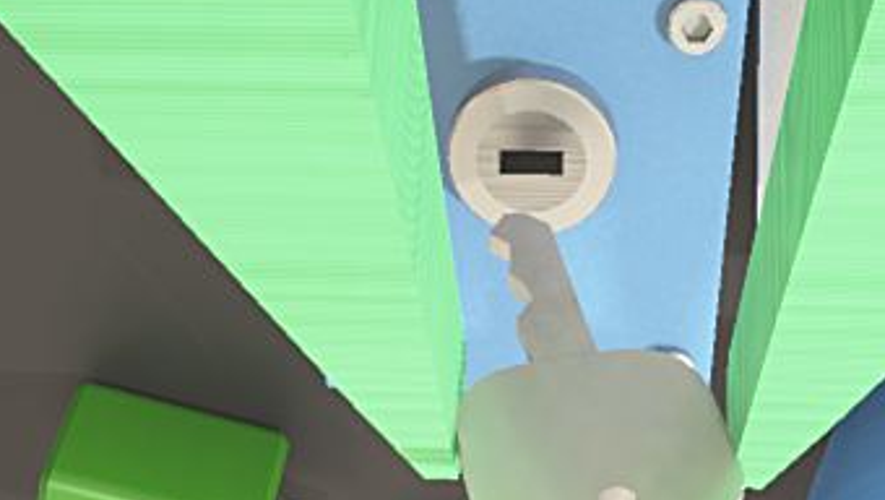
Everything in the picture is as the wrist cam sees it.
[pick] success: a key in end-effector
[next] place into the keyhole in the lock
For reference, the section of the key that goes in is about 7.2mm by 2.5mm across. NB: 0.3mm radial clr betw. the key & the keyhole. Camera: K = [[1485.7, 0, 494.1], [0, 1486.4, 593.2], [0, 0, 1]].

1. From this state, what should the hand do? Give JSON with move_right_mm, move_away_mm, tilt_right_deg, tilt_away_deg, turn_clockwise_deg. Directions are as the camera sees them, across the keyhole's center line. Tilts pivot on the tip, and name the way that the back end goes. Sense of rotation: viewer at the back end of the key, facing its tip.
{"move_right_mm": 1.1, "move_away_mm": -2.3, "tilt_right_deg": -17, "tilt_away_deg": -4, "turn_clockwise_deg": 1}
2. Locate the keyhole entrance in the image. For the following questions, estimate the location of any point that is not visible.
(531, 162)
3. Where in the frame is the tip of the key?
(513, 221)
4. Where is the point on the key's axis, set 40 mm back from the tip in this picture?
(599, 467)
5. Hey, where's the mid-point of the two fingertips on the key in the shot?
(594, 420)
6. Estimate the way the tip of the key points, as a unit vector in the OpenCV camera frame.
[-0.21, -0.76, 0.62]
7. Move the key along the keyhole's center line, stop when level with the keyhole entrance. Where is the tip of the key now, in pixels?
(519, 178)
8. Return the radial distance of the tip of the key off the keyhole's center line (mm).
2.5 mm
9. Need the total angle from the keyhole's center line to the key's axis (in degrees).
17.9 deg
